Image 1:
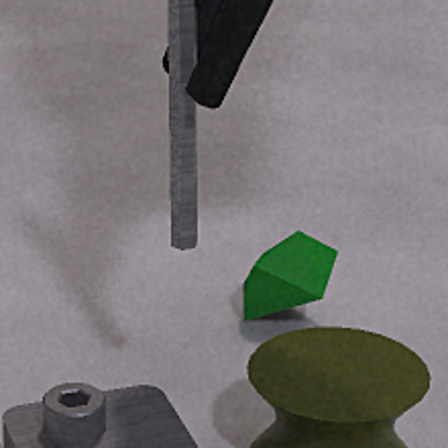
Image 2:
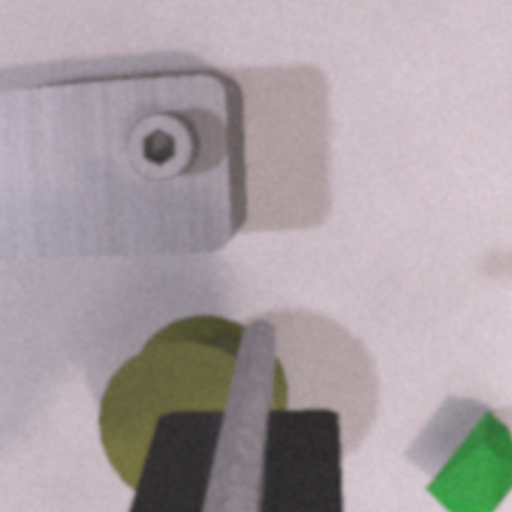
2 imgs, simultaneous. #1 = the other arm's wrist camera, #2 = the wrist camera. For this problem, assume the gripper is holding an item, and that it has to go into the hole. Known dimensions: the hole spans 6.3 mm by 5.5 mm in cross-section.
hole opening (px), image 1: [74, 398]
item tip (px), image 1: [184, 245]
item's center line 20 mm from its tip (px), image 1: [183, 152]
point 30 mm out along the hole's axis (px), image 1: [71, 261]
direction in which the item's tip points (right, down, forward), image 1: [0.00, 0.90, 0.43]
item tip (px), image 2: [261, 334]
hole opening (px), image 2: [158, 147]
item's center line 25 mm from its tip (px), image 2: [252, 388]
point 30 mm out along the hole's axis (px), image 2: [107, 164]
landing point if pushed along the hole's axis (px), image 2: [274, 304]
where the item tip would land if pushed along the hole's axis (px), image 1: [182, 327]
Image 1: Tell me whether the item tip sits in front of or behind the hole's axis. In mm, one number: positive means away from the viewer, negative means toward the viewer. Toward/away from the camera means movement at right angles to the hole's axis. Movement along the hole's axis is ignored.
28.0
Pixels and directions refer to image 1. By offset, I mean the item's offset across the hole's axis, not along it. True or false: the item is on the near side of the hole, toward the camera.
False
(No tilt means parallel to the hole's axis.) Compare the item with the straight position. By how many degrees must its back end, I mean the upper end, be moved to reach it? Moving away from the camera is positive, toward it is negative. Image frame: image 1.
-5°
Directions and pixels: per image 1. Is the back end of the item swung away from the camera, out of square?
Yes
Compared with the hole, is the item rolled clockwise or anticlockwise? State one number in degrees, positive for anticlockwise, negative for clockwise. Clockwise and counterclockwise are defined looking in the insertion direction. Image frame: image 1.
1
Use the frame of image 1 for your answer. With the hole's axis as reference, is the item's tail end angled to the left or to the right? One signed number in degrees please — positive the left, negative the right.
1
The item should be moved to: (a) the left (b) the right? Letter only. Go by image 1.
a
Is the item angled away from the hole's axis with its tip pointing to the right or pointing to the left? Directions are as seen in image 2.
left
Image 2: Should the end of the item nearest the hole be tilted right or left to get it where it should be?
right
